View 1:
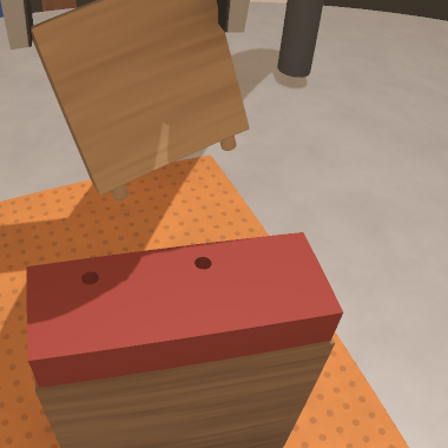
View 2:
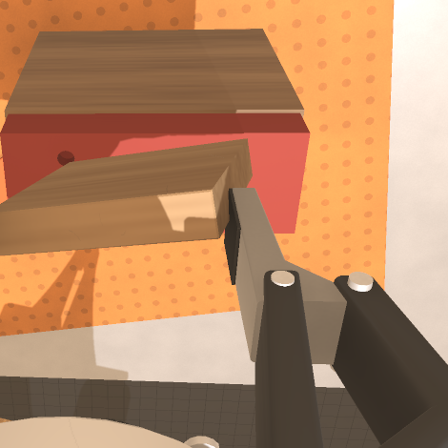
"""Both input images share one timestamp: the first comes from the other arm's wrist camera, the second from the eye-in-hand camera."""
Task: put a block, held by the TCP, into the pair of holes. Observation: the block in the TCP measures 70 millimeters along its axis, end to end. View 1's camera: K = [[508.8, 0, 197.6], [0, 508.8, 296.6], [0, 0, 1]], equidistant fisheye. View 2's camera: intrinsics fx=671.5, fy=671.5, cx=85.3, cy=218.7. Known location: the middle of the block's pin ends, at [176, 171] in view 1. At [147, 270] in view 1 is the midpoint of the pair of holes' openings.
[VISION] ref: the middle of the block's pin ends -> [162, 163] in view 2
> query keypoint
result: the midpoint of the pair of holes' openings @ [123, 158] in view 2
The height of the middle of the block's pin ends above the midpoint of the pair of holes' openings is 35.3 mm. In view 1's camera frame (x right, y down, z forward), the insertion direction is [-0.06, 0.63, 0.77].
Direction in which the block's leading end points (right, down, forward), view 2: [0.35, -0.30, 0.89]
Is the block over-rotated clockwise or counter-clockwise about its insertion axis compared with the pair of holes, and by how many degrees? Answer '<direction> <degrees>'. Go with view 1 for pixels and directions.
counter-clockwise 13
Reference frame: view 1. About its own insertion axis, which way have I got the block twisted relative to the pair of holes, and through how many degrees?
Counterclockwise, through 13 degrees.
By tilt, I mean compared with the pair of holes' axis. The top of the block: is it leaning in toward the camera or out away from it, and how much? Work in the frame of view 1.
Out away from the camera, 11 degrees
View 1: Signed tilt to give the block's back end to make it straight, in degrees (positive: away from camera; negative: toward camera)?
-11°
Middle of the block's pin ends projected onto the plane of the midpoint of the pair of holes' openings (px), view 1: [174, 238]
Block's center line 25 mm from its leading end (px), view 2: [142, 181]
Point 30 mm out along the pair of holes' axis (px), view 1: [145, 213]
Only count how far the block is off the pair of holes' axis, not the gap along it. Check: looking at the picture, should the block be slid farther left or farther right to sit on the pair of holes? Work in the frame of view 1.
Farther left
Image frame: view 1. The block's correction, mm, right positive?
-11 mm
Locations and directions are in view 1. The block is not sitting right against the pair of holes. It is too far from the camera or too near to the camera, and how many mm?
Too far from the camera, by 18 mm.
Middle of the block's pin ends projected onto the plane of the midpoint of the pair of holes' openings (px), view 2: [160, 121]
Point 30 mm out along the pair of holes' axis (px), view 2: [120, 196]
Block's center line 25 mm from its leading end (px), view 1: [156, 111]
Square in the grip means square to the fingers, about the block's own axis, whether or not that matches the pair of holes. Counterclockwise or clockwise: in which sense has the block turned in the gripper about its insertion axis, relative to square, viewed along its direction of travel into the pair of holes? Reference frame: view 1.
Counterclockwise
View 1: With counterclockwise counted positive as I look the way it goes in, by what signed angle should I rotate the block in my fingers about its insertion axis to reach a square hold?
-11°
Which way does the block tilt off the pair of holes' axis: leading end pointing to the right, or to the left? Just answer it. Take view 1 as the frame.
Right
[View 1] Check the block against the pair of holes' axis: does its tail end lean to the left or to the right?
Left
